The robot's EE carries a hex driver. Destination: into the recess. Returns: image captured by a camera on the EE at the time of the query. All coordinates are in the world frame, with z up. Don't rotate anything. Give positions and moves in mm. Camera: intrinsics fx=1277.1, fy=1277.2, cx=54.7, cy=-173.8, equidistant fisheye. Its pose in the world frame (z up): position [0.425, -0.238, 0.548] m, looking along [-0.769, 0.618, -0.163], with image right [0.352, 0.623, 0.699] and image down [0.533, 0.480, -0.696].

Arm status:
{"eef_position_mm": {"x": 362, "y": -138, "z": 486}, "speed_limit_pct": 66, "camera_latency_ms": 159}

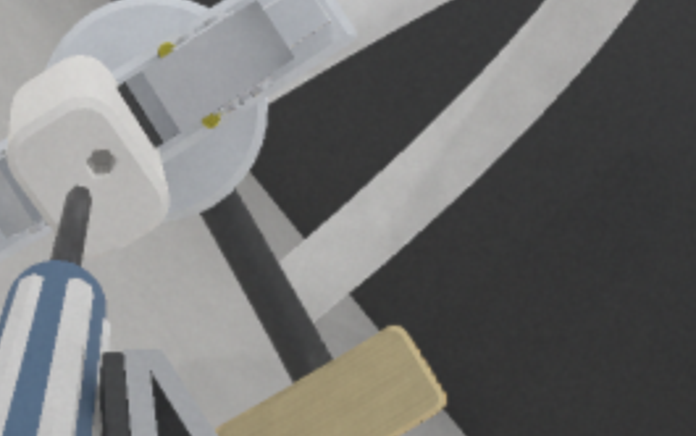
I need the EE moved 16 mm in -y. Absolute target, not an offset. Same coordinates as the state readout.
{"x": 362, "y": -154, "z": 486}
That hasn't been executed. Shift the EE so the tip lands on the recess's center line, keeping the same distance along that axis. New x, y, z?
{"x": 362, "y": -137, "z": 490}
